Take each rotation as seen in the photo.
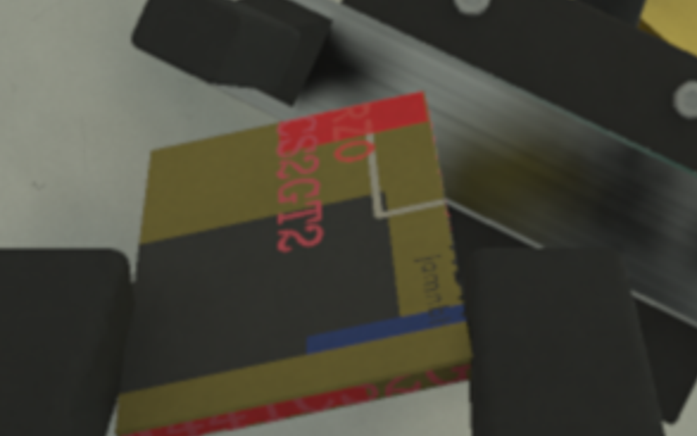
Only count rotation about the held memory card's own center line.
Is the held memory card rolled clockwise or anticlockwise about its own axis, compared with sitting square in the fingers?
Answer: Anticlockwise
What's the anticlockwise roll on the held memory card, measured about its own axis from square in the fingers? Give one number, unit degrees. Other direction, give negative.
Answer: 11
